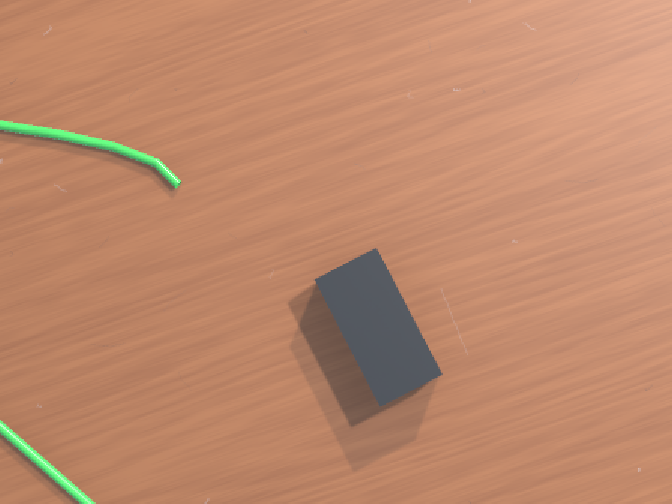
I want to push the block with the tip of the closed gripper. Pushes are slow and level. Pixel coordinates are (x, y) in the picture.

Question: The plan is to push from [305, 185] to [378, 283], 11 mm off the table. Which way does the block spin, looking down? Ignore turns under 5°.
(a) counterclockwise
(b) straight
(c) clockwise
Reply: c
